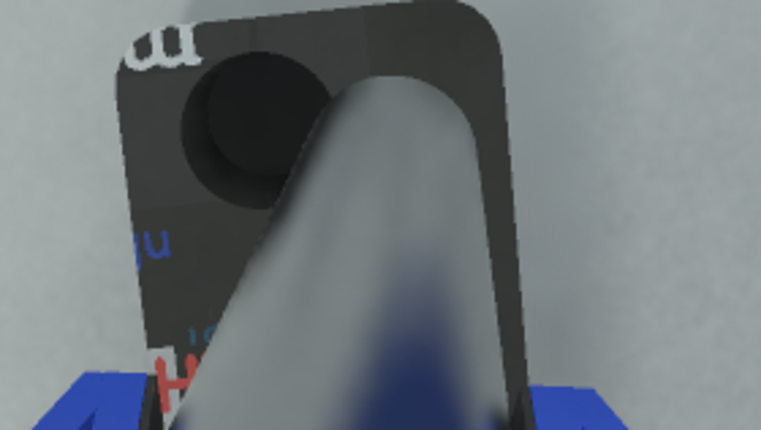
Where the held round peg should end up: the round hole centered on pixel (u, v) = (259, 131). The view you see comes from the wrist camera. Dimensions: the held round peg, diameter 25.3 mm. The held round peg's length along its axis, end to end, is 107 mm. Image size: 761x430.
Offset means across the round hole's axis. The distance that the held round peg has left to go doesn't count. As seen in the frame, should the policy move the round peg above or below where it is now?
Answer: Above
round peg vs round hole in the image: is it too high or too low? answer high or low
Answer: low
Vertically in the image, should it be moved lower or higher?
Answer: Higher
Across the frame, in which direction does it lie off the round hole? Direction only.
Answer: right
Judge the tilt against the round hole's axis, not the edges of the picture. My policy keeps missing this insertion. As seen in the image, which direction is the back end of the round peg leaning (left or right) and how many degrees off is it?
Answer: Left, 6 degrees
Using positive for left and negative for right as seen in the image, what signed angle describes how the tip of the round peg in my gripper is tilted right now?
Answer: -6°
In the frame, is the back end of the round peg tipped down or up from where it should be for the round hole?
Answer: down
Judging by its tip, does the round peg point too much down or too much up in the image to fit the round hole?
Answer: up
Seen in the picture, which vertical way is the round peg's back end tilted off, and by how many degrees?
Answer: Down, 9°
